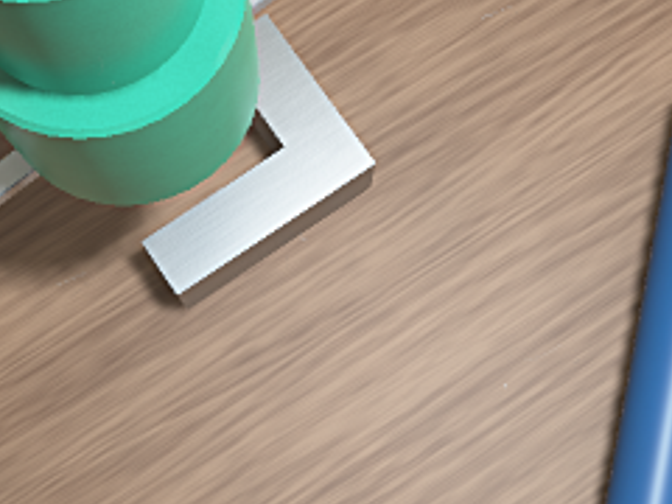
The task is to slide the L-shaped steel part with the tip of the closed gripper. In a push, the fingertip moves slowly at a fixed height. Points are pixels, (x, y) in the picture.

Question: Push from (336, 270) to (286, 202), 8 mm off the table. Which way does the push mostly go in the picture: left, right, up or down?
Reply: up

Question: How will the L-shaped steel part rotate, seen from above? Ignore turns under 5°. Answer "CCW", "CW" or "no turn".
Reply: no turn
